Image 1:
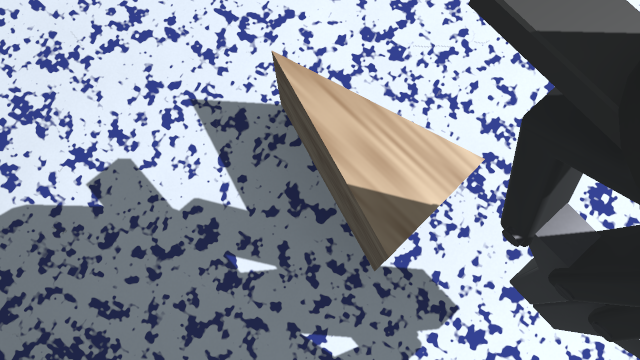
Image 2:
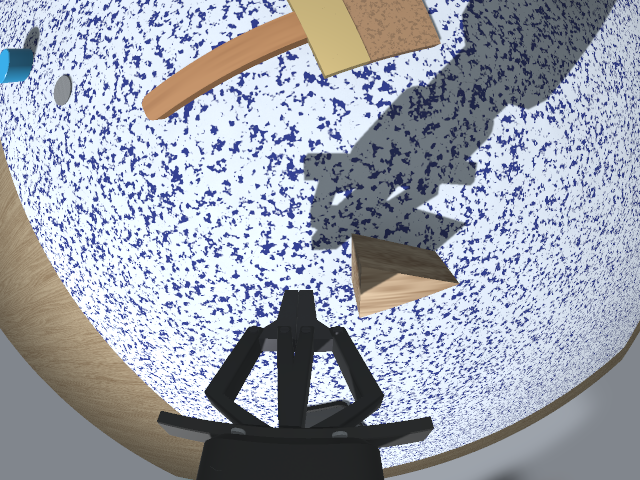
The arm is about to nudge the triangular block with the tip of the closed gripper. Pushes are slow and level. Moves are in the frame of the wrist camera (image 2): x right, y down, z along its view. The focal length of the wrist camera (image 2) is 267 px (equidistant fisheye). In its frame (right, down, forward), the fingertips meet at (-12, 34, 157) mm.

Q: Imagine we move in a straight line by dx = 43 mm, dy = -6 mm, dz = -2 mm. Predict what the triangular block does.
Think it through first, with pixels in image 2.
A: The push goes from (299, 296) to (371, 287).
In image 2, it goes mostly right.
The center of mass is at (387, 271). Projected to the push's height, it's at (393, 283).
The push's line passes through the center of mass.
Pushing right, through the center of mass, slides it with almost no turn.
Answer: It slides along with almost no turn.
